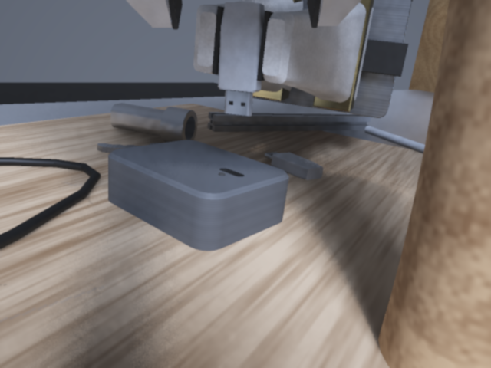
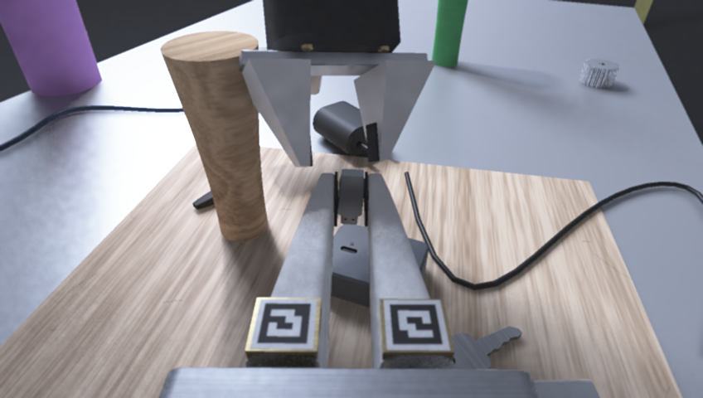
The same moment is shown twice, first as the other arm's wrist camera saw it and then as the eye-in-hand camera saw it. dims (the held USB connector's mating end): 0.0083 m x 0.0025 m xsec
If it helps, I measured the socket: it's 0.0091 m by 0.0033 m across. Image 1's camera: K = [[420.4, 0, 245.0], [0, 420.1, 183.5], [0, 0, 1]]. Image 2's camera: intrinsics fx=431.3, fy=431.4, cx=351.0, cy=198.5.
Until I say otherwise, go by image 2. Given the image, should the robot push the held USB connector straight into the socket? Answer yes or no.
No. Tilt the held USB connector's top 3.2° left, pivoting on its tip. Turn it 20.6° clockwise, as seen from its top. Then slide it straight in.
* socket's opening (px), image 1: x=231, y=172
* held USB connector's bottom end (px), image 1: x=237, y=114
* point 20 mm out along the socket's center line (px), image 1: x=238, y=106
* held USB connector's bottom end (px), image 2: x=348, y=223
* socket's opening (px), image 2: x=348, y=249
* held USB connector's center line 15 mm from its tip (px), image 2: x=350, y=198
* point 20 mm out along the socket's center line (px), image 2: x=349, y=219
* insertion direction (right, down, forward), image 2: [-0.01, 0.80, 0.60]
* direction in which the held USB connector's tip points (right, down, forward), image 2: [-0.06, 0.78, 0.63]
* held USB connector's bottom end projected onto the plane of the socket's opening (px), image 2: x=348, y=249
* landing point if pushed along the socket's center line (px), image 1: x=231, y=172
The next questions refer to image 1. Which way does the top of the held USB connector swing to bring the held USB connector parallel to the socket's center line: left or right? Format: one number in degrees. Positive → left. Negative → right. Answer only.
-2.4
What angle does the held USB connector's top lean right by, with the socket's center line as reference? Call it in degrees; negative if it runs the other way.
-2.4
